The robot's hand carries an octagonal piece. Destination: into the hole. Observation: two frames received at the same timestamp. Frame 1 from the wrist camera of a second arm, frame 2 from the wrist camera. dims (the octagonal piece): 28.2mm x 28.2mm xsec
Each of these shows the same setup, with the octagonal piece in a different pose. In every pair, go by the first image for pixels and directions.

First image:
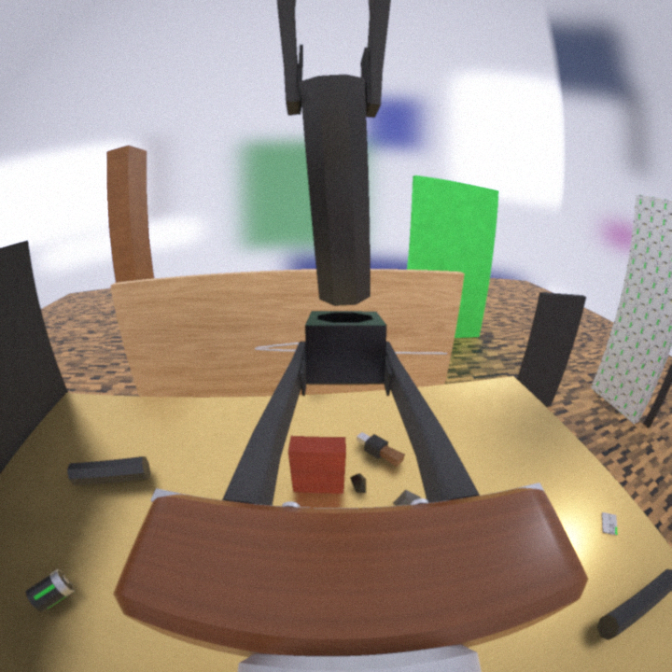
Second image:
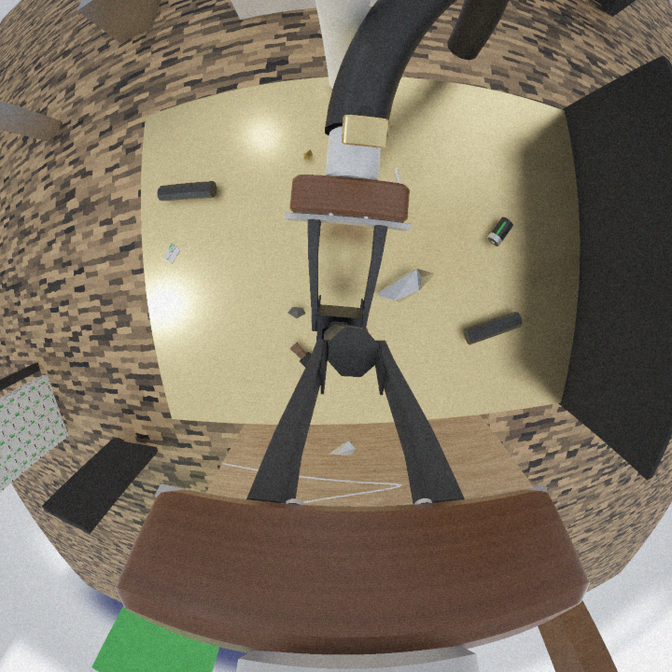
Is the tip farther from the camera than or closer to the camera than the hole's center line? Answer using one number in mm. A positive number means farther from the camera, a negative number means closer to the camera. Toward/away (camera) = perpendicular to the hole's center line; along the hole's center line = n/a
-4.6

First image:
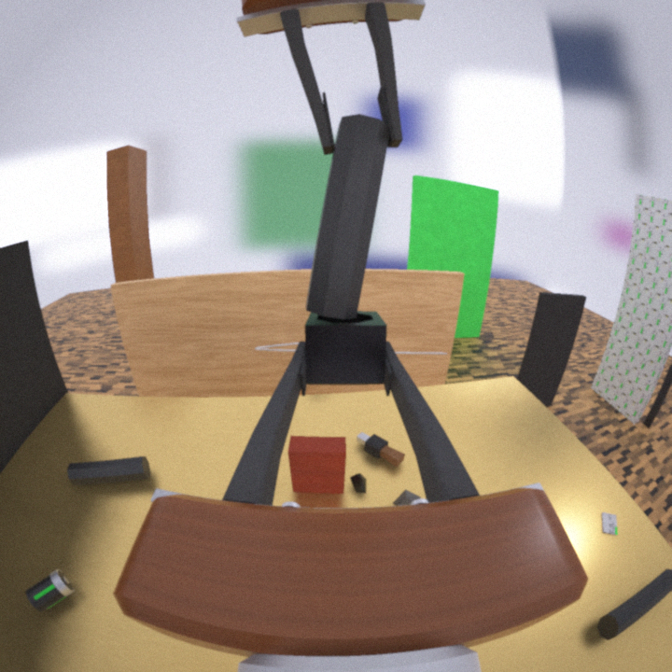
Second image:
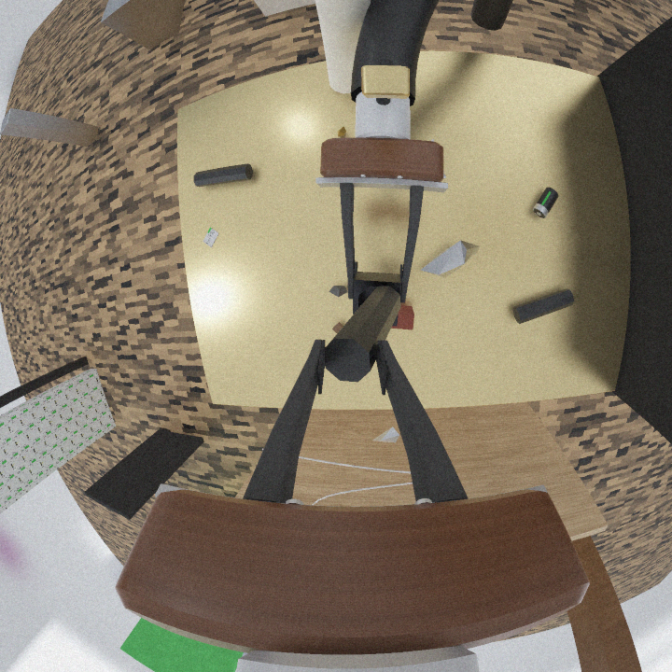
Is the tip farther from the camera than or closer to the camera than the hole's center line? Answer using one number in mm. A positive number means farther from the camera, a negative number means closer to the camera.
-4.1

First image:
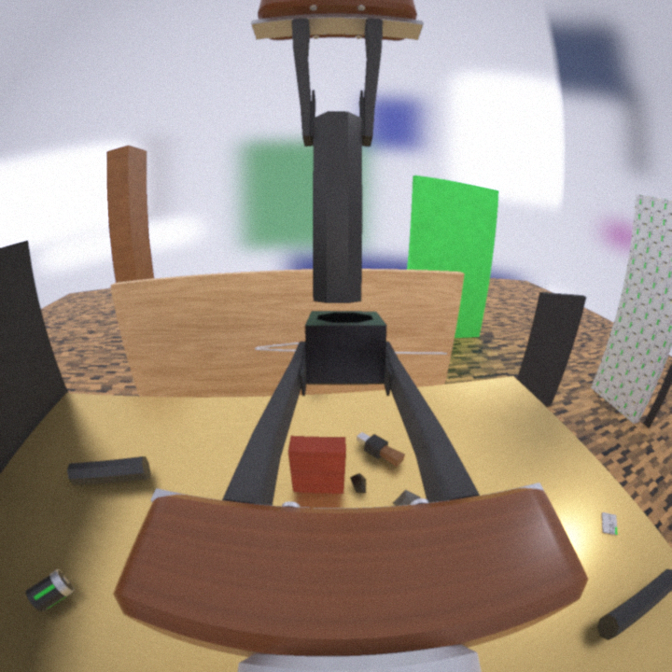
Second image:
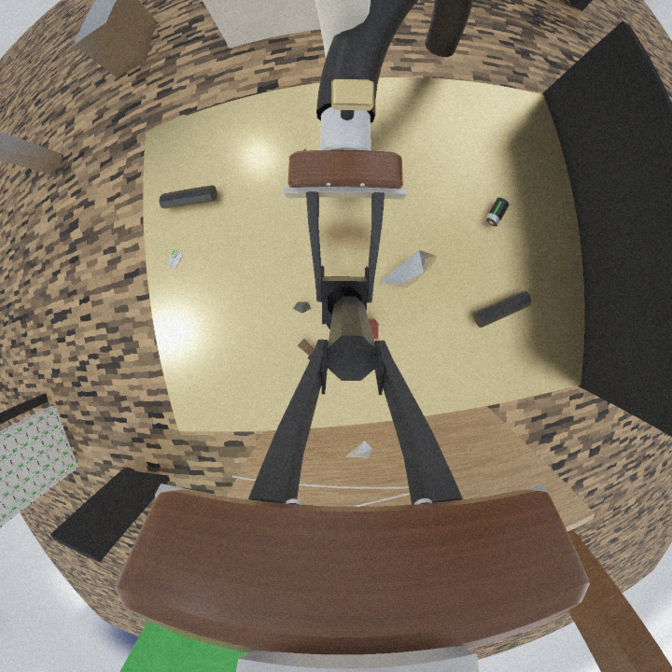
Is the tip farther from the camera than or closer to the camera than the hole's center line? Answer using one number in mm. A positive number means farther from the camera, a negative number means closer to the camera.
+5.4

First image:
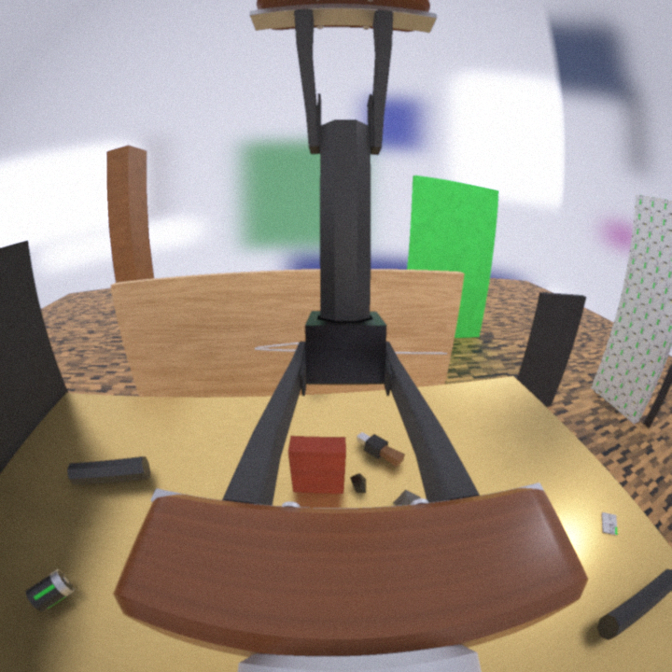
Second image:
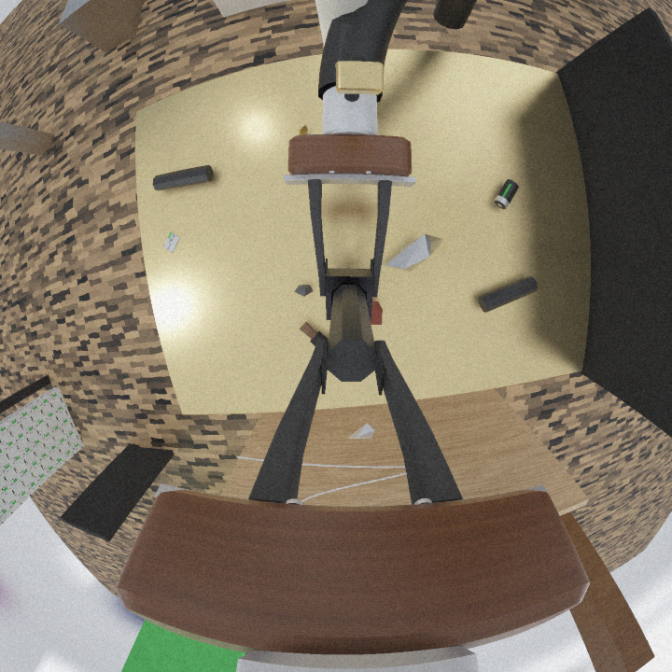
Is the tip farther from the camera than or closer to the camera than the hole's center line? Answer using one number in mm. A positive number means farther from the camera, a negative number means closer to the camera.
0.0

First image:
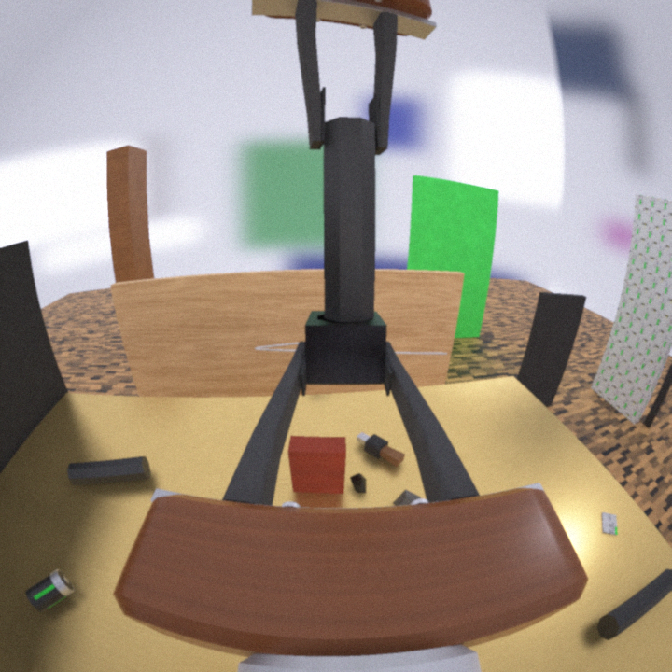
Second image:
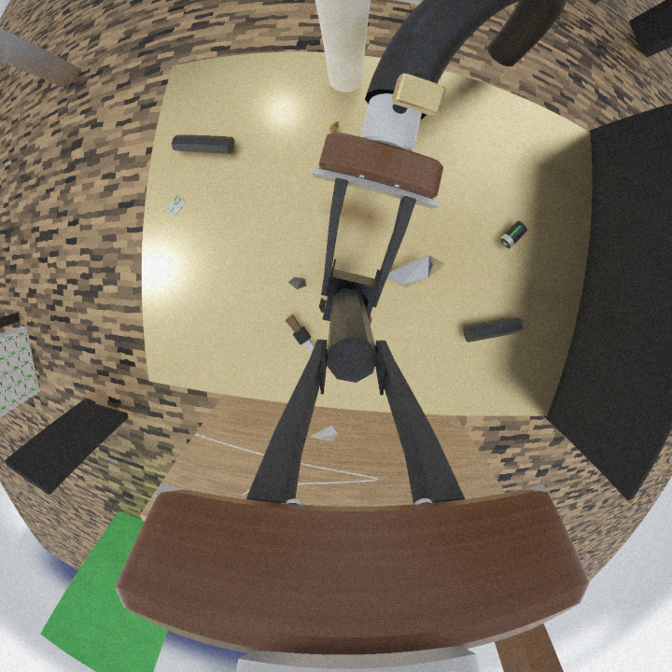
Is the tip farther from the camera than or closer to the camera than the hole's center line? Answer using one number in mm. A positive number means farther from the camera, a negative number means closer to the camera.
+0.2

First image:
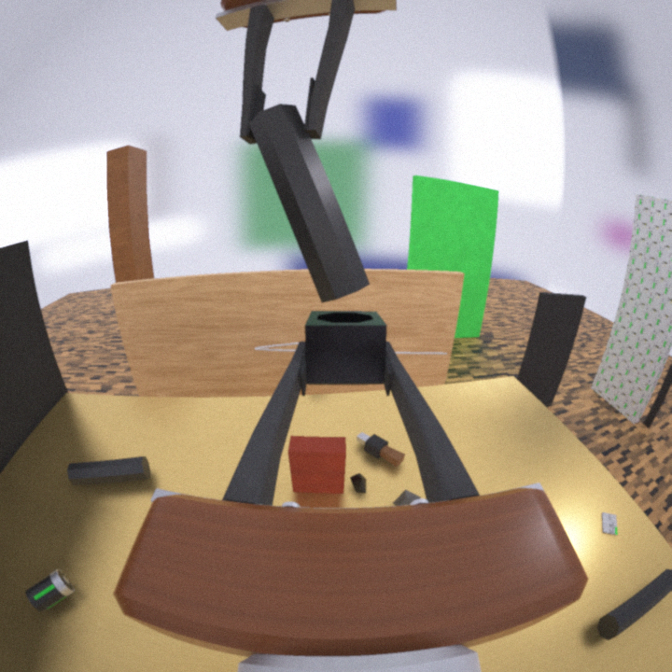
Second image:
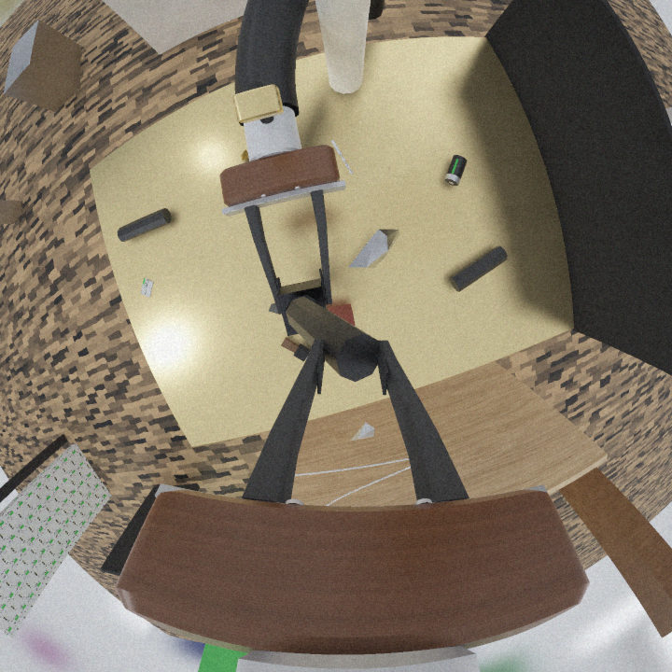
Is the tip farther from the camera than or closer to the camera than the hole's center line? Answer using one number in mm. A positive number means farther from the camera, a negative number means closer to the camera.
-4.7
